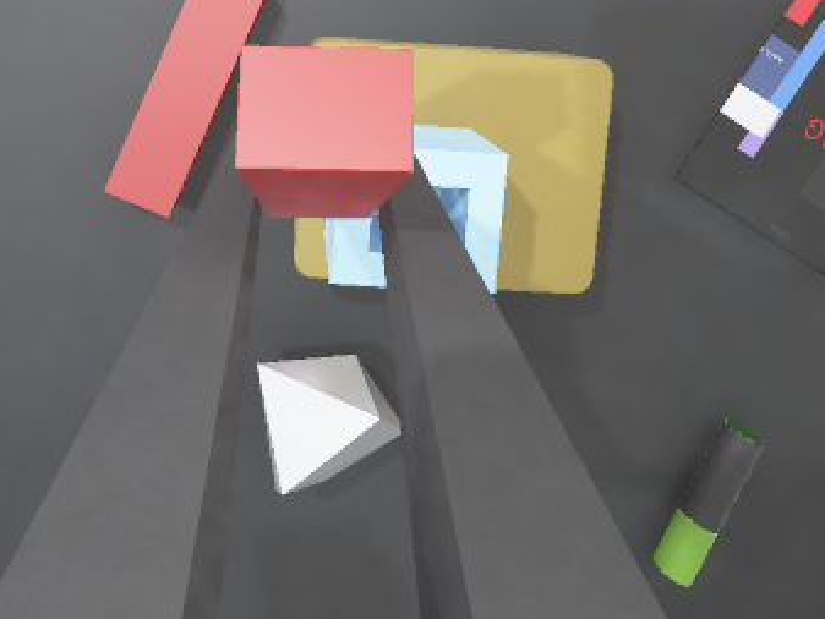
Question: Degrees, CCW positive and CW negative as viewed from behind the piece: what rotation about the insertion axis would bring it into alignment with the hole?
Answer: -3°
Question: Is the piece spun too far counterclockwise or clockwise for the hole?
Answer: Counterclockwise
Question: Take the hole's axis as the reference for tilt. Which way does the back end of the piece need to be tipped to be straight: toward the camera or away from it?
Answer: The back end needs to be tipped away from the camera.
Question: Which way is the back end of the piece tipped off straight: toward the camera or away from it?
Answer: The back end is tipped toward the camera.
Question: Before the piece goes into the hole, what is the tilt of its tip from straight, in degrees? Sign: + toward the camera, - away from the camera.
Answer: -19°
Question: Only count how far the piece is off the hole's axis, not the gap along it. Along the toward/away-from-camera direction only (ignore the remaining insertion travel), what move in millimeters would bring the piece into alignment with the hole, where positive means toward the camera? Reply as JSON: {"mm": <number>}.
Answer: {"mm": -15}
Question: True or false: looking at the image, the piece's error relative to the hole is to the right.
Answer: False
